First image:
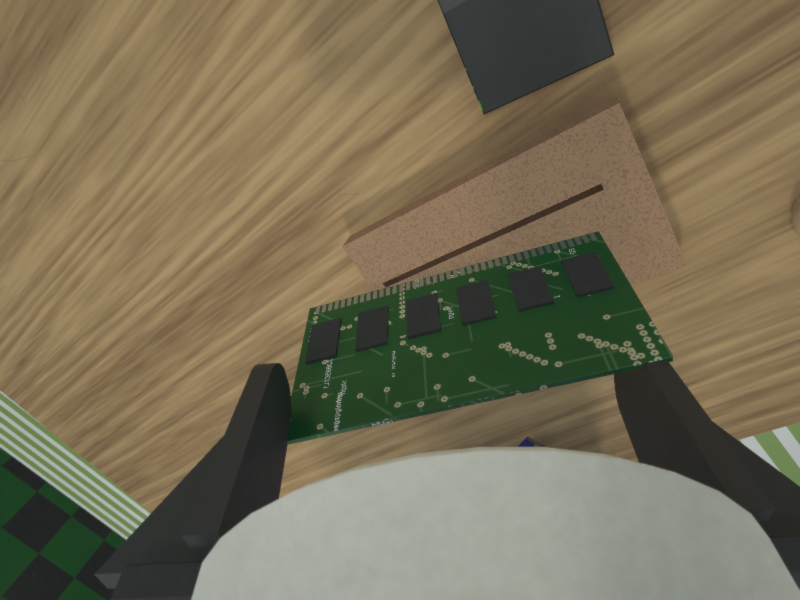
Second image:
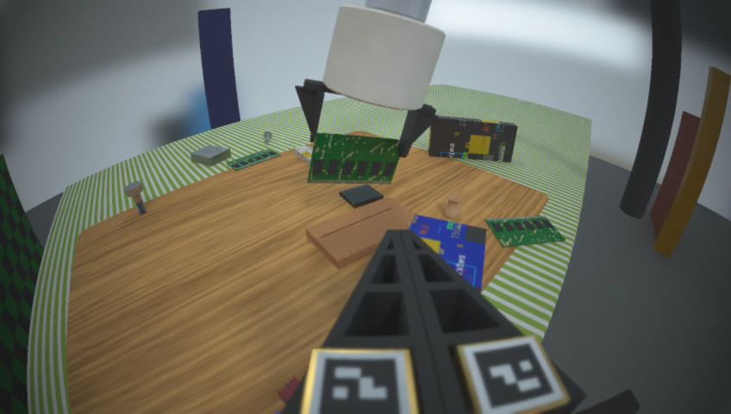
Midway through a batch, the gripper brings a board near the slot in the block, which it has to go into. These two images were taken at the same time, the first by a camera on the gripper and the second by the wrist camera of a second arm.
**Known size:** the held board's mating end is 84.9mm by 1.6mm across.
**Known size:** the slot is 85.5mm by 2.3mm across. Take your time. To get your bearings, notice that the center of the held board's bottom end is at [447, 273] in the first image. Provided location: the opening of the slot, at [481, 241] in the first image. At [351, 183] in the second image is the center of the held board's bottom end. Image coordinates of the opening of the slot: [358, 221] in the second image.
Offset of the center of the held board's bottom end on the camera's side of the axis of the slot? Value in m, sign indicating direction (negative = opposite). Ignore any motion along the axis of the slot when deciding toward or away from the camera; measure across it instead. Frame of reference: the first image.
0.0060
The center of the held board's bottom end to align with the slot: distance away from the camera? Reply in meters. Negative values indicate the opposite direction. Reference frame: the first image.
0.0060
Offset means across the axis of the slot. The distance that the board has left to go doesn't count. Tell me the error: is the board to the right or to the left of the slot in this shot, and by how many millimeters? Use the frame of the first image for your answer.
To the left, 7.5 millimeters
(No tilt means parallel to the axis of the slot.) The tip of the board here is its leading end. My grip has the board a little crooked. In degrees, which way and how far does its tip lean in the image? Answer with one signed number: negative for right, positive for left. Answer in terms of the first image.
14.7°
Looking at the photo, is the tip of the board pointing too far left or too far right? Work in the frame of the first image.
It's pointing too far left.
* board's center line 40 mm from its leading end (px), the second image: [361, 145]
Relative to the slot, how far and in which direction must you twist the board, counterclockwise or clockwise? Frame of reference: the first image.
Twist it 15.3° counterclockwise.
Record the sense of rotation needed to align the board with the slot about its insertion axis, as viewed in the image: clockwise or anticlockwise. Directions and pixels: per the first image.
anticlockwise
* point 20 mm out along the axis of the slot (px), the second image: [358, 204]
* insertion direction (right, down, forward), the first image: [0.23, -0.52, 0.82]
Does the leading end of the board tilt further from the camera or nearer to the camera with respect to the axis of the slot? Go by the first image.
nearer
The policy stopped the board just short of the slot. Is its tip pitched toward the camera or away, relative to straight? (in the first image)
Its tip is pitched toward the camera.
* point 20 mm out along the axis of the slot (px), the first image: [474, 267]
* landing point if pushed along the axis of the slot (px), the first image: [465, 220]
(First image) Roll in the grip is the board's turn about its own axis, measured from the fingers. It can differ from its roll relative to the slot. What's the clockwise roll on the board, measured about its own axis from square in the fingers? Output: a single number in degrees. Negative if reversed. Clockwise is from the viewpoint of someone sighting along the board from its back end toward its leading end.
-13.7
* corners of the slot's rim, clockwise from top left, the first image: [385, 281], [596, 185], [599, 191], [388, 286]
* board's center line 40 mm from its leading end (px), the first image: [460, 374]
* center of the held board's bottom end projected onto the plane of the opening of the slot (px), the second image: [352, 217]
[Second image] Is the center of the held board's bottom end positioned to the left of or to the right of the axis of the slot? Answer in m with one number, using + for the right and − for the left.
-0.0065
